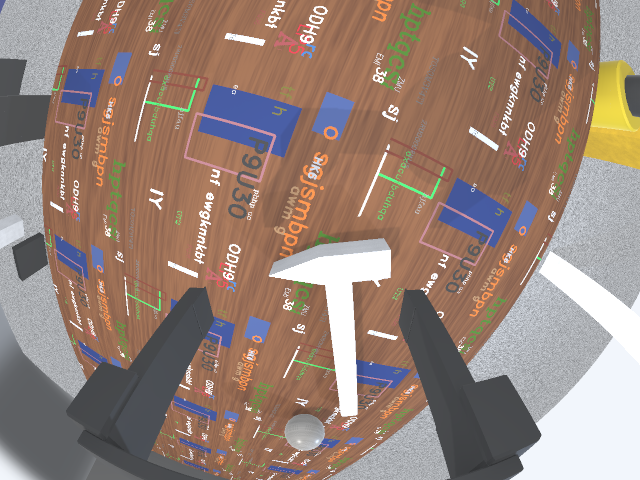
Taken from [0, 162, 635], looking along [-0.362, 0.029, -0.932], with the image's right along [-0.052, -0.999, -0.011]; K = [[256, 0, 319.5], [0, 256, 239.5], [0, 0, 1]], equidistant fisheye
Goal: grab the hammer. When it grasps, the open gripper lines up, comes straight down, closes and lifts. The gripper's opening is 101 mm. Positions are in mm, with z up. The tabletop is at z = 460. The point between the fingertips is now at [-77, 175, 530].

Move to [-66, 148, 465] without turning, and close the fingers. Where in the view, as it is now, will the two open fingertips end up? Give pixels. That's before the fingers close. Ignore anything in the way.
[276, 238] and [414, 238]

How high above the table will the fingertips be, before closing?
5 mm

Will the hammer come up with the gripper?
No.

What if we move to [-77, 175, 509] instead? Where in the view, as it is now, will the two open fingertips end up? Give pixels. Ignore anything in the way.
[222, 284] and [392, 285]

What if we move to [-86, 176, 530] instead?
[213, 317] and [398, 319]
